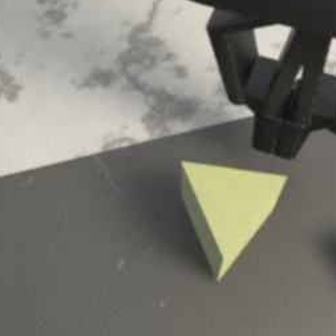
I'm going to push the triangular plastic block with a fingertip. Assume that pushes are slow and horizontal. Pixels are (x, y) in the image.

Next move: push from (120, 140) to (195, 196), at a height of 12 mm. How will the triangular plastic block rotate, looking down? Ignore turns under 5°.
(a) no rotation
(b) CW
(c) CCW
a

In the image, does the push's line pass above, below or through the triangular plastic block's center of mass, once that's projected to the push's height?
Through it

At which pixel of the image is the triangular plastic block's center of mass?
(226, 213)

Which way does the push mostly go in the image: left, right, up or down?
right
